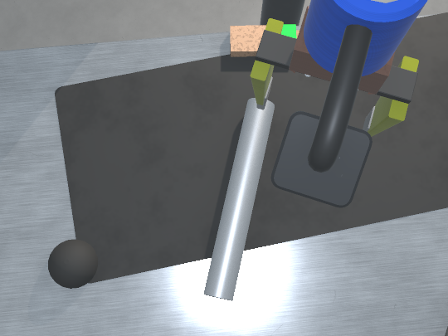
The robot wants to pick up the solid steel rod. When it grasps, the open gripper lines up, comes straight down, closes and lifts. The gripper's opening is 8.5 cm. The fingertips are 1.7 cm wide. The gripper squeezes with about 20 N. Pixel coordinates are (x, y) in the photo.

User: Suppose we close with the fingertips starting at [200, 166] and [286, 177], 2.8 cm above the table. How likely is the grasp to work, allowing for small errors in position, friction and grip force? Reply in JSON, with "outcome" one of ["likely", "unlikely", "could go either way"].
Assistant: {"outcome": "unlikely"}
